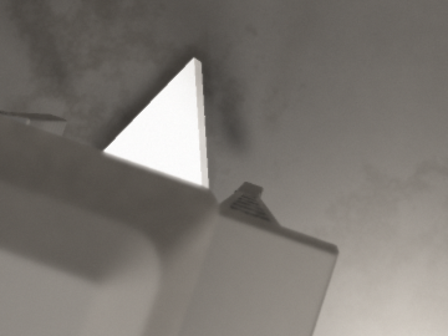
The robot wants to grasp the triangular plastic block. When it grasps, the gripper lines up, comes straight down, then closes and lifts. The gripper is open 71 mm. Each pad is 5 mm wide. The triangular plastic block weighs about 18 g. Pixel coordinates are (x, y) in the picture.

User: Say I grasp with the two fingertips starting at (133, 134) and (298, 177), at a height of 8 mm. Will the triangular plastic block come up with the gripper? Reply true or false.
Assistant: false
